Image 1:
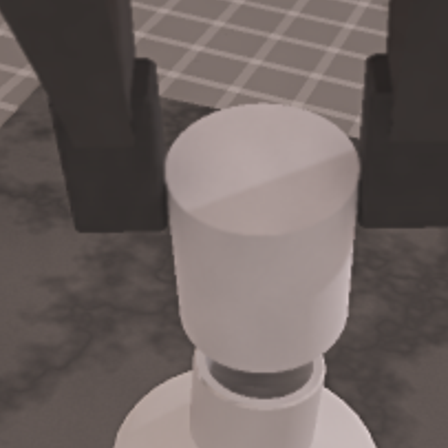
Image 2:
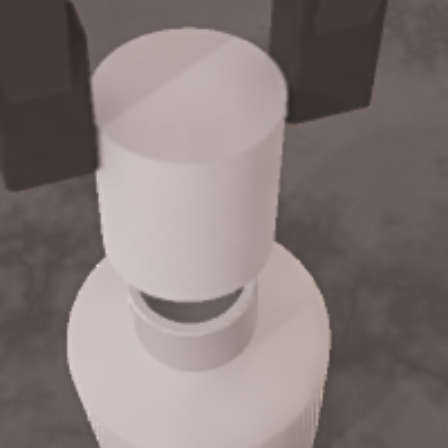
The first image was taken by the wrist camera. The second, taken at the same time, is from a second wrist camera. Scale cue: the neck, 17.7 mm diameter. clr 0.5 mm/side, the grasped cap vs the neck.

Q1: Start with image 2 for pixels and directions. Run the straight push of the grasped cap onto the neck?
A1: No. Tilt the grasped cap's back end 4° left and 11° to the near side, pivoting on its bottom. Move the grasped cap 0.5 mm to the near side. Then guide it straight on.
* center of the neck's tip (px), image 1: [259, 360]
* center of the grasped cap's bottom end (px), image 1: [263, 307]
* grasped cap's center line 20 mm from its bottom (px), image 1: [262, 190]
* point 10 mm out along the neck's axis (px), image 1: [266, 302]
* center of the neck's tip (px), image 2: [190, 273]
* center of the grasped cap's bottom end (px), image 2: [188, 234]
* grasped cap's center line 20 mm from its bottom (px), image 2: [187, 116]
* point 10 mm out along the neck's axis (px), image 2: [186, 237]
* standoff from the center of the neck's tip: 9.6 mm
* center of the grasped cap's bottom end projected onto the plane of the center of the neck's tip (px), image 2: [192, 269]
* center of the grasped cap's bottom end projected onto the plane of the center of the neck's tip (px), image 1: [257, 362]
